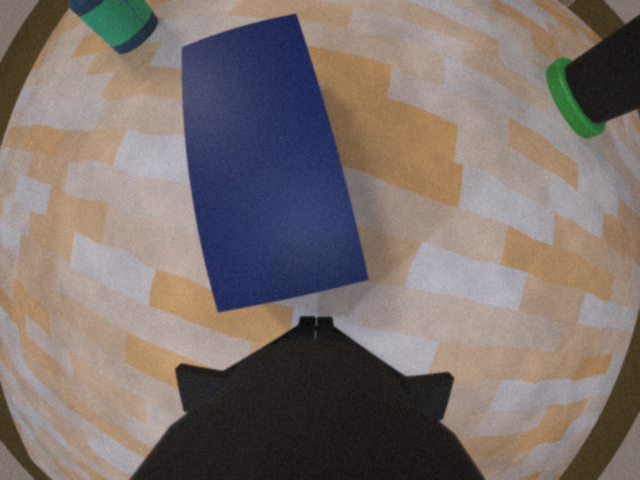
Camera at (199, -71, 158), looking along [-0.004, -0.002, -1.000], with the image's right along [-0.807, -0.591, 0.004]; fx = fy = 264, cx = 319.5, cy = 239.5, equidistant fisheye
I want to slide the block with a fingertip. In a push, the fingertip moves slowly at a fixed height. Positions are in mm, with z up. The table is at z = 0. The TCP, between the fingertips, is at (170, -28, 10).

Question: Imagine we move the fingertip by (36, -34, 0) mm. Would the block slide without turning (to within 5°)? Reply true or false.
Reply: true

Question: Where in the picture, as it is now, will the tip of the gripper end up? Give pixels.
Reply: (299, 244)
